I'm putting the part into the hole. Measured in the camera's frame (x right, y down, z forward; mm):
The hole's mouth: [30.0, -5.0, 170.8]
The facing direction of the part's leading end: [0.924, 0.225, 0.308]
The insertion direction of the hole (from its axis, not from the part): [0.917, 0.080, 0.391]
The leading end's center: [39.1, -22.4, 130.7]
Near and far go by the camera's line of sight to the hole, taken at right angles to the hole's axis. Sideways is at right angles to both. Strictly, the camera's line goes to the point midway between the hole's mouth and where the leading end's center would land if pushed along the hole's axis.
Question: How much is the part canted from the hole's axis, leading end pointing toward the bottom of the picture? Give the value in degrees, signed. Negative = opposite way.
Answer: +8
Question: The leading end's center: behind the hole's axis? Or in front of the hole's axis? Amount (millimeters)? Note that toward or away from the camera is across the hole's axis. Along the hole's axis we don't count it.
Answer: 37.1 mm in front
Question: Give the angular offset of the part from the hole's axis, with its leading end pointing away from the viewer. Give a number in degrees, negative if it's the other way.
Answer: -6
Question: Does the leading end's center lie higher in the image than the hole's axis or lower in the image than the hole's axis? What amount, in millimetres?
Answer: 23.2 mm higher
